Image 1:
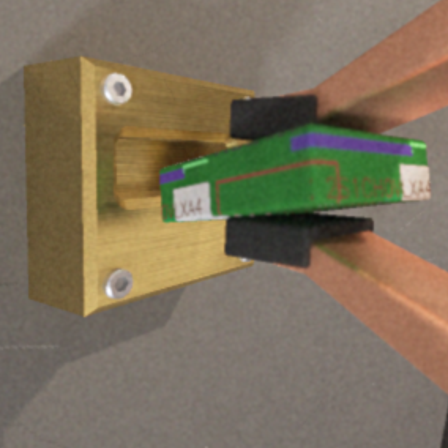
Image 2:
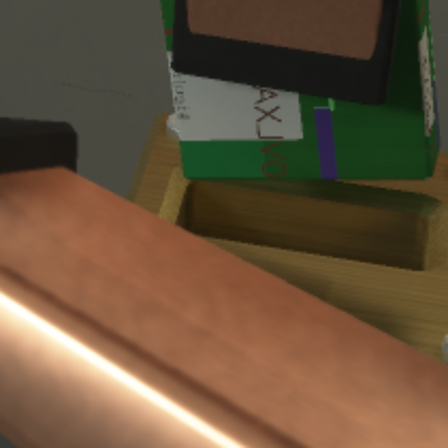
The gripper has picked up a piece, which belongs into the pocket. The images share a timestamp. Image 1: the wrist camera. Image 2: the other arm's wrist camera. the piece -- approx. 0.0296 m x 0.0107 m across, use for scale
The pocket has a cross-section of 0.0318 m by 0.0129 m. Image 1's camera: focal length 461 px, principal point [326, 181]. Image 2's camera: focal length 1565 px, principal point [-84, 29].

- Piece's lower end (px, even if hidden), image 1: [224, 195]
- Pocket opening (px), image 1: [184, 167]
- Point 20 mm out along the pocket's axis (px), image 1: [253, 169]
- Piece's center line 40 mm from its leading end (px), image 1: [370, 168]
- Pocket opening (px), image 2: [303, 213]
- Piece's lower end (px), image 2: [311, 164]
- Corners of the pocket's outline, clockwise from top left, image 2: [189, 167], [433, 203], [429, 263], [172, 222]
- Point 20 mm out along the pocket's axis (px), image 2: [317, 81]
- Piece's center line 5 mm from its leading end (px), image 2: [307, 126]
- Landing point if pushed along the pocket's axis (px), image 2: [303, 239]
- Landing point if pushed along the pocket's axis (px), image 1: [186, 192]

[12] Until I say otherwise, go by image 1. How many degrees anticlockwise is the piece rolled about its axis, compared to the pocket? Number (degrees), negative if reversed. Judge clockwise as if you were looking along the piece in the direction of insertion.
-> -3

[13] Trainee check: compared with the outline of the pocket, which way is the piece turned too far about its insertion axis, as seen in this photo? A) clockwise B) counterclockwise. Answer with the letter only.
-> A

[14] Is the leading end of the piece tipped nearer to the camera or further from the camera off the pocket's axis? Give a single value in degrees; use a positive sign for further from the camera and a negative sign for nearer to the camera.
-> 12

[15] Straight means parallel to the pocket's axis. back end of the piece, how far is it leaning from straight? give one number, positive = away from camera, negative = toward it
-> -12°

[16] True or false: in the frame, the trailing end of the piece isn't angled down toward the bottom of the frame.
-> True

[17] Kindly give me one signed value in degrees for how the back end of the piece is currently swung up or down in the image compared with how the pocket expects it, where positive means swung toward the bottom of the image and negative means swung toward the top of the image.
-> -9°

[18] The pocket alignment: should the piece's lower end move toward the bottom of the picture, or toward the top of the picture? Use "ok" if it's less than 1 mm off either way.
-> Up

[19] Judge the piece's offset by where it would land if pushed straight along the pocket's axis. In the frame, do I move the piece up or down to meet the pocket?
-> up

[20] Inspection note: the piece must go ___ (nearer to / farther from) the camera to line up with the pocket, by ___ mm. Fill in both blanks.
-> Nearer to, 1.0 mm

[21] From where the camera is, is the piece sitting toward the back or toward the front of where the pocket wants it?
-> back

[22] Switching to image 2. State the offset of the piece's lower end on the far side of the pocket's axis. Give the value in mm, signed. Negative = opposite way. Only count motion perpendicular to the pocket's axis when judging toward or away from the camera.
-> -5.8

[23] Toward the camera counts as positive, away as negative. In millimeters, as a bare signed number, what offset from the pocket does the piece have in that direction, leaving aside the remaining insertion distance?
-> 5.8
